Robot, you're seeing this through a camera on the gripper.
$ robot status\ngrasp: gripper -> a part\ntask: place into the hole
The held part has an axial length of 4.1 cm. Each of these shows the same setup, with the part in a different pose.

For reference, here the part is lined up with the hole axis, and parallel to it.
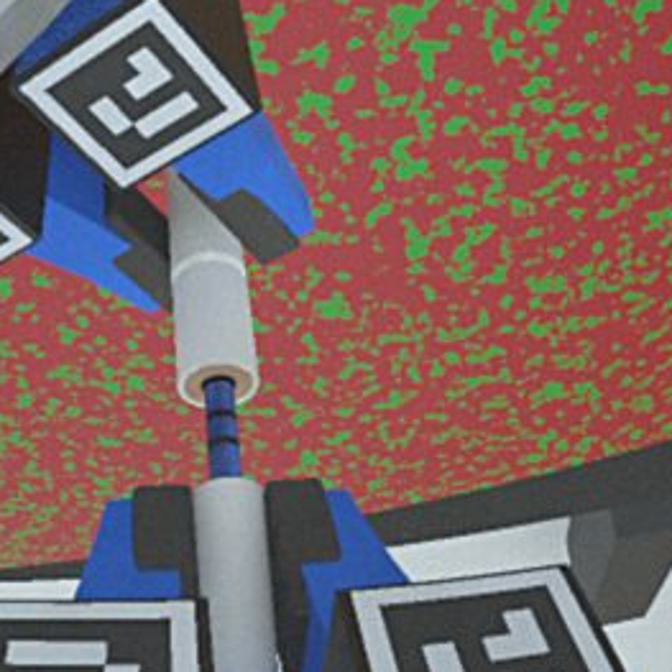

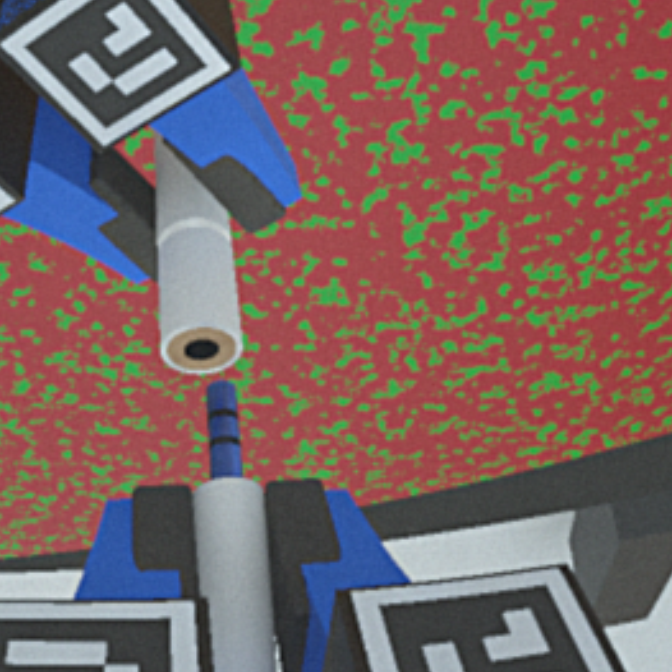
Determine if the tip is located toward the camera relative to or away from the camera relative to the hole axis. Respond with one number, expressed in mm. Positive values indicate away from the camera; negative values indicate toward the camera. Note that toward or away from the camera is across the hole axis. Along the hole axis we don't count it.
3.0

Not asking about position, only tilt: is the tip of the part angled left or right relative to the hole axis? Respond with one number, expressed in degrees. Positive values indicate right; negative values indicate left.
0

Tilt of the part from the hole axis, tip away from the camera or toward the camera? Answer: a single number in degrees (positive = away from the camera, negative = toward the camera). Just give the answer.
0

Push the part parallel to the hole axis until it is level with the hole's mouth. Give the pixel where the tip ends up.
[218, 364]

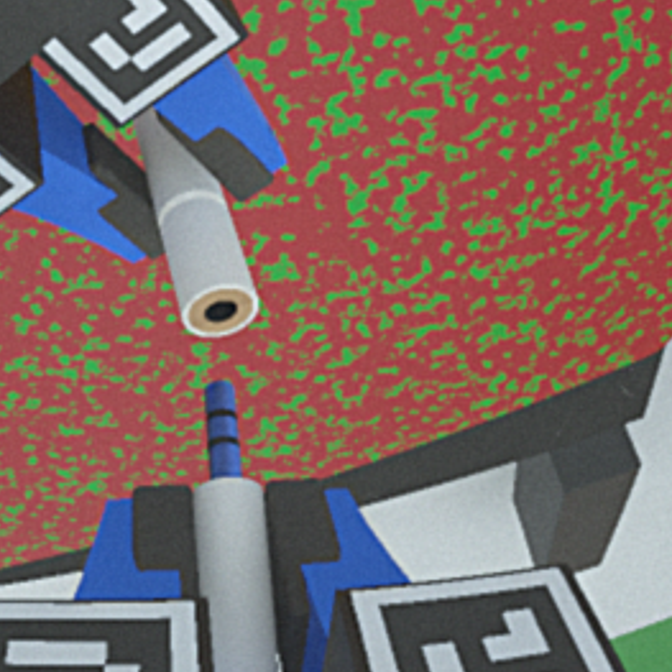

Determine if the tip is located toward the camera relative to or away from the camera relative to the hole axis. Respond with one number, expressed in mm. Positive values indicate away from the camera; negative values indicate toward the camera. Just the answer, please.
1.5

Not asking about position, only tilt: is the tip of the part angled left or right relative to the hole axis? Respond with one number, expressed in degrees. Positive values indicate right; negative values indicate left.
8

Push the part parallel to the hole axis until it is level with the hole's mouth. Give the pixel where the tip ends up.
[202, 324]

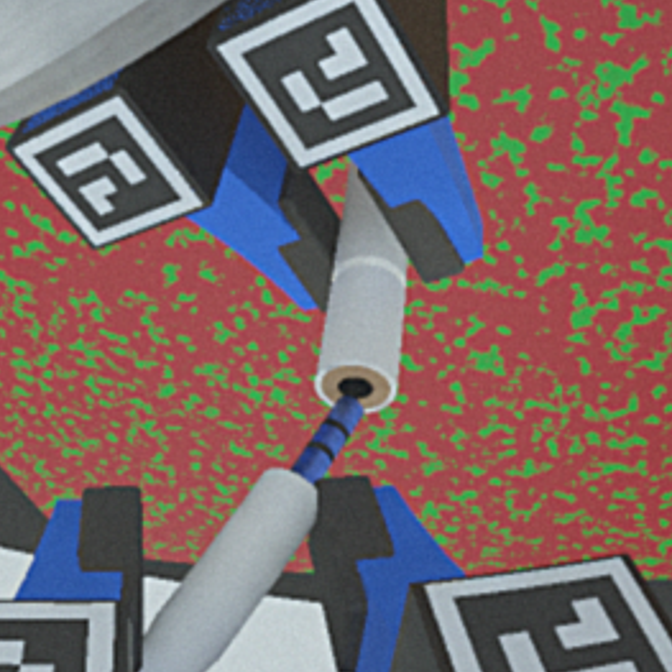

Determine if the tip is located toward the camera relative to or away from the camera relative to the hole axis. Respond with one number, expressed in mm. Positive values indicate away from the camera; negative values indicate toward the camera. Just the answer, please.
2.4

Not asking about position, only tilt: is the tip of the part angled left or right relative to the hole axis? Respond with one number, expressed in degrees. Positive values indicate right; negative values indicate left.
20

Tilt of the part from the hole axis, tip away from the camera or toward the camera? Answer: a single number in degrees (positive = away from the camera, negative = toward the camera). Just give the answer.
3

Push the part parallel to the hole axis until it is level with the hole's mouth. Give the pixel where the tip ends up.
[352, 400]

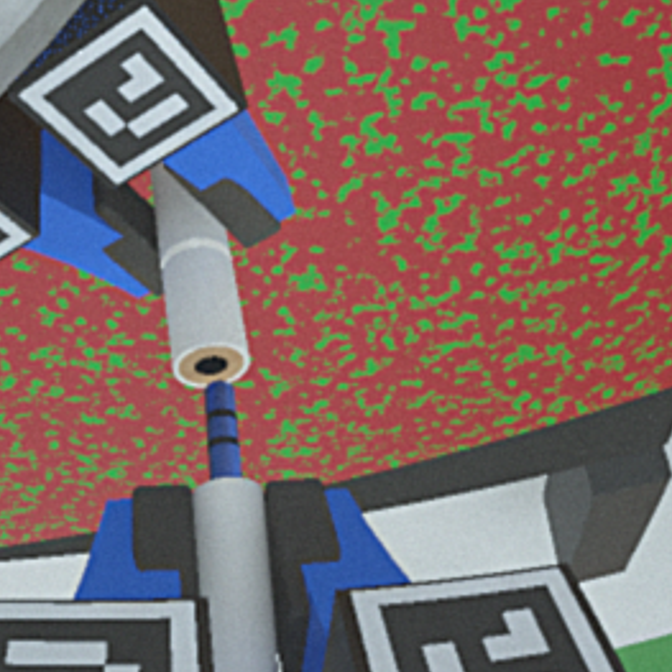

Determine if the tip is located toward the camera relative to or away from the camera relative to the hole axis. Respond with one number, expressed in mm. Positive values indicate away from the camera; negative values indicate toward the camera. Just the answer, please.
-3.1

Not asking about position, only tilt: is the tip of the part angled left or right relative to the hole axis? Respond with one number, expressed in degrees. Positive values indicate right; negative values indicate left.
3

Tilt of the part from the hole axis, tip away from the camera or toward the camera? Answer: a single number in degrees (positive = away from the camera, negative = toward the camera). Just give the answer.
2

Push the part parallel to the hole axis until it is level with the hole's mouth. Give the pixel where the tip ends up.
[213, 349]

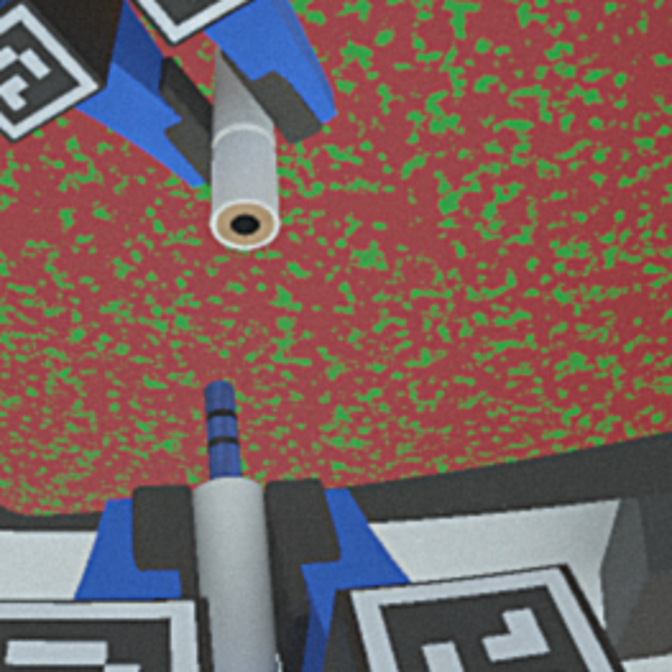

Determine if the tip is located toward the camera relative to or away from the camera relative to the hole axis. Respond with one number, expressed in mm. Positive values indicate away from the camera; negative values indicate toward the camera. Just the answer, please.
-0.9

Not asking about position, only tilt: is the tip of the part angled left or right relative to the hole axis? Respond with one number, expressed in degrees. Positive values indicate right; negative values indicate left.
-6

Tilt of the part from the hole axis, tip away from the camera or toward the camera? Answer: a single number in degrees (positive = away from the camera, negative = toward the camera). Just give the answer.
-1

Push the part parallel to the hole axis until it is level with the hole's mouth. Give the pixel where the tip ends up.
[222, 219]

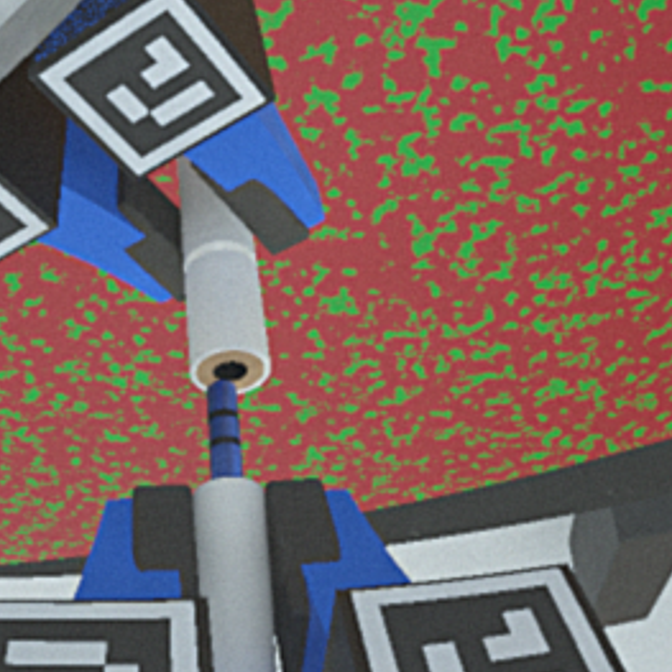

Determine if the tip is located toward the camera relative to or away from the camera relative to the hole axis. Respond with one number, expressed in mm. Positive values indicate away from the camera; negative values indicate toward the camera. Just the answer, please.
-0.4

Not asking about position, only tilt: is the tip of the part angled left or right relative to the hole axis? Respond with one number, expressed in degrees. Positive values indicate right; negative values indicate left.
0

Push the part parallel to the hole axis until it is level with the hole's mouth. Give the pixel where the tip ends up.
[219, 370]

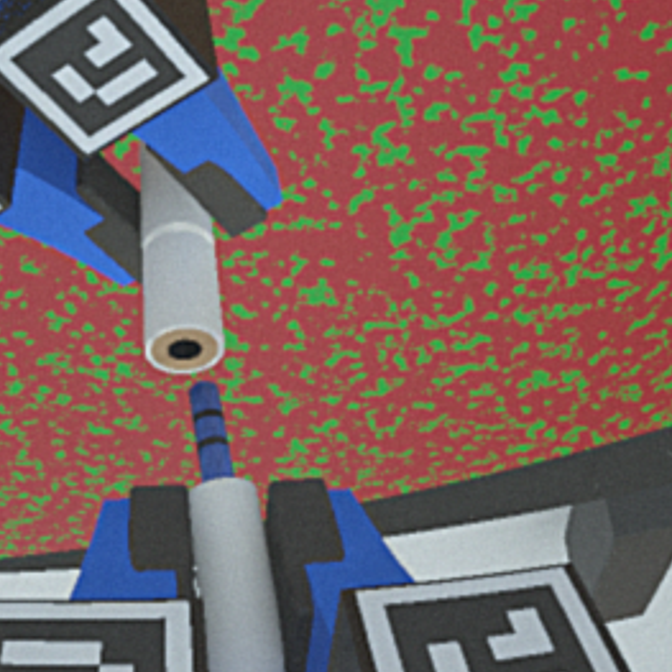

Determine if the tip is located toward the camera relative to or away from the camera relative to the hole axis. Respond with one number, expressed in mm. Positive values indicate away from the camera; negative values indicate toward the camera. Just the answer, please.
0.3

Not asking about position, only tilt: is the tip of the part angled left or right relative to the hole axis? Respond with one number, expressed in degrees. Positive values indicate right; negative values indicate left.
-5

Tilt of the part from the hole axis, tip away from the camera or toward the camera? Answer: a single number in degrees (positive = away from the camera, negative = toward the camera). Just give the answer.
-1

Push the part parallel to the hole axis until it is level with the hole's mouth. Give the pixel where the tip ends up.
[200, 350]
